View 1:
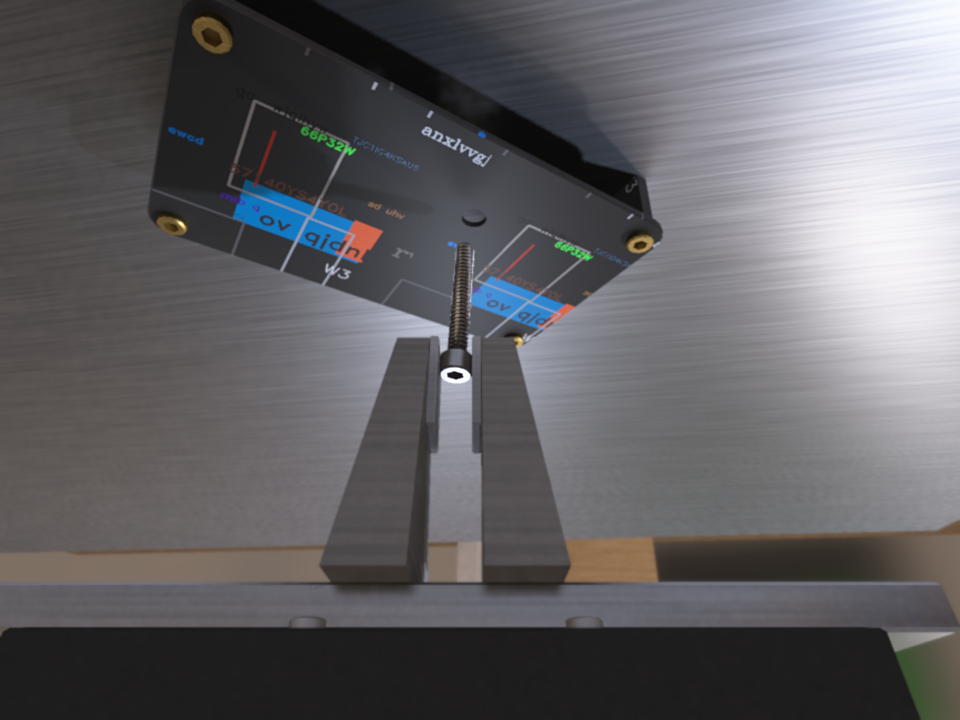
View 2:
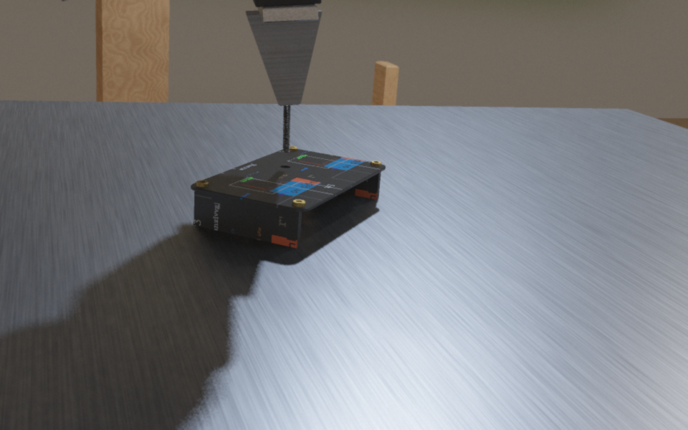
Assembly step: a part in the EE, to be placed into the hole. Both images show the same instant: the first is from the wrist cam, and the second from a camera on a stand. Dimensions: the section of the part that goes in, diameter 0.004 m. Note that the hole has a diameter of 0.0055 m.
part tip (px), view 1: (465, 248)
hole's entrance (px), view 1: (474, 218)
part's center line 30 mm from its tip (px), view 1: (455, 368)
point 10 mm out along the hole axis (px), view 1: (473, 253)
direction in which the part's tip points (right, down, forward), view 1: [0.05, -0.85, 0.53]
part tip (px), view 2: (286, 151)
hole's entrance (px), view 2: (285, 166)
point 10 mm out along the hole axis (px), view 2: (286, 148)
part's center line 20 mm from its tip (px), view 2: (286, 113)
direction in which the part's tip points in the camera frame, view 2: [-0.04, 0.94, 0.33]
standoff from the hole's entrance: 9 mm
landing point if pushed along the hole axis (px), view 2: (285, 167)
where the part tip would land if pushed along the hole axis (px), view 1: (466, 218)

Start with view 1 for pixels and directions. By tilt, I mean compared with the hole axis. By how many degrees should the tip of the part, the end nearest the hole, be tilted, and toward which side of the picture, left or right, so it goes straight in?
2° to the left

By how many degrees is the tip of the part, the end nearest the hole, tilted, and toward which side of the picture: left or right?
2° to the right

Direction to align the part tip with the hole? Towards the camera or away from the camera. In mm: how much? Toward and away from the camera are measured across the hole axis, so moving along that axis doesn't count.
0 mm

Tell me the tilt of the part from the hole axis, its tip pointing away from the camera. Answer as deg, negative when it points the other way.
2

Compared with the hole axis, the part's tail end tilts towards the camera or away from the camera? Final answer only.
towards

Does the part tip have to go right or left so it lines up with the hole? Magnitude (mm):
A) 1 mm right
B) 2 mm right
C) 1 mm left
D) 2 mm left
B

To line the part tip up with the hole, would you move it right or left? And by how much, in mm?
right, 2 mm
